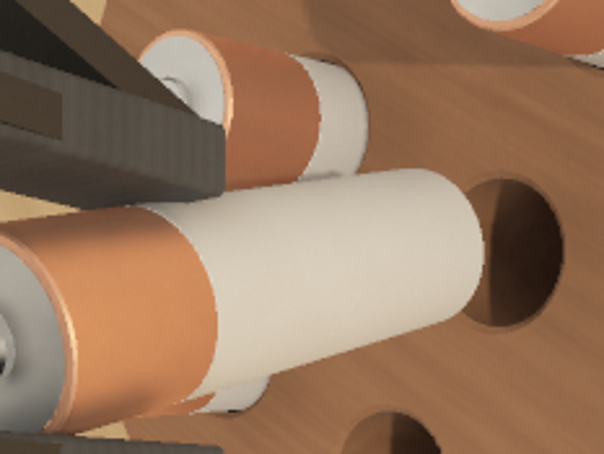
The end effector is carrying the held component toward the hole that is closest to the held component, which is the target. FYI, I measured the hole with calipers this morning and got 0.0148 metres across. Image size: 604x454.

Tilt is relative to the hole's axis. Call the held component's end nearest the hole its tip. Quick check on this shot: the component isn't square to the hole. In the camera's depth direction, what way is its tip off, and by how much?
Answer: Away from the camera, 3°
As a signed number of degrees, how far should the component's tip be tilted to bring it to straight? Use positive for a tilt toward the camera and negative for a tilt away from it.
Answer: +3°
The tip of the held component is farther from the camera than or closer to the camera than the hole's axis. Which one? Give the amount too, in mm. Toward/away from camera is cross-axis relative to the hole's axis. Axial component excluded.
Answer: 0.1 mm farther
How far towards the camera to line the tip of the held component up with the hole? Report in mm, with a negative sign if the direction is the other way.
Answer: 0.1
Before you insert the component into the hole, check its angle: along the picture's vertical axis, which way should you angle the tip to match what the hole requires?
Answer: Down
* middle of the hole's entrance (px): (495, 253)
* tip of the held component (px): (419, 247)
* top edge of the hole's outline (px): (501, 177)
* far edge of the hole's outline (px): (435, 248)
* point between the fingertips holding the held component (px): (168, 328)
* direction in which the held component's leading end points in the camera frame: [0.51, -0.28, 0.81]
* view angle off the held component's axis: 34°
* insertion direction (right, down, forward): [0.55, -0.12, 0.83]
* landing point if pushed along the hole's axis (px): (494, 252)
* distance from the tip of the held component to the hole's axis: 0.1 mm
